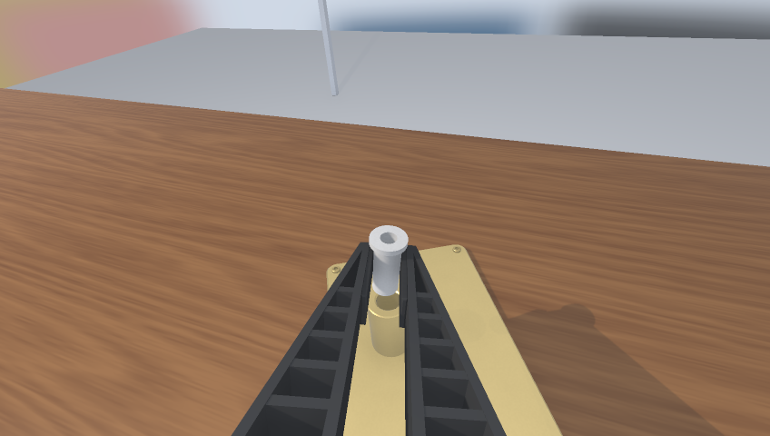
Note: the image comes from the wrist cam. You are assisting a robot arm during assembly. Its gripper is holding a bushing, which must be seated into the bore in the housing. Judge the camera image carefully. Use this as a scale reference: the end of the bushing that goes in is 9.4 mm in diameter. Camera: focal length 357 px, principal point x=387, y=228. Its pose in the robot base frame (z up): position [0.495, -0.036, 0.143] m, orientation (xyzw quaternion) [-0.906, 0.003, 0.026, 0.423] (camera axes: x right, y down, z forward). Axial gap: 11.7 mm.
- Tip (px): x=385, y=285
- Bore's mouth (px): x=388, y=299
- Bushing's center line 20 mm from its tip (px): x=388, y=246
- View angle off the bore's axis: 39°
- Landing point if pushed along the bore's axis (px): x=386, y=306

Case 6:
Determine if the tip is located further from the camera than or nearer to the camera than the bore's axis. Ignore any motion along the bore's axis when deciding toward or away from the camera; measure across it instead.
Nearer

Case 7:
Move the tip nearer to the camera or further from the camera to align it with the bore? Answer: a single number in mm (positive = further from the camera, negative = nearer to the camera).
3.3

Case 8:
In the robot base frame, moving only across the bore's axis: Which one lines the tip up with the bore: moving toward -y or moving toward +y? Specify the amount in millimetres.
+y, 3.3 mm

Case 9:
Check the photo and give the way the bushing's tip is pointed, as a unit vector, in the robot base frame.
[-0.10, 0.01, -0.99]

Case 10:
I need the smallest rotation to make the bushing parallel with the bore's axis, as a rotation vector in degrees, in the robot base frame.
[0, -6, 0]

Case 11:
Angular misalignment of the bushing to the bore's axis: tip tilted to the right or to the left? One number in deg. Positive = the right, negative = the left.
-6

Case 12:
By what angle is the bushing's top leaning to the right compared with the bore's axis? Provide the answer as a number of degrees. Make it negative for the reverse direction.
6

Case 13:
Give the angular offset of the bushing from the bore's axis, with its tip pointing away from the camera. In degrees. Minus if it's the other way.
1

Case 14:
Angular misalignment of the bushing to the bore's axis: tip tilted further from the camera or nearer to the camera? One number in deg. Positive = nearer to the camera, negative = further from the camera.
-1

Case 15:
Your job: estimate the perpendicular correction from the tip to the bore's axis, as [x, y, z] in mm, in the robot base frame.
[0.5, 3.3, 0.0]
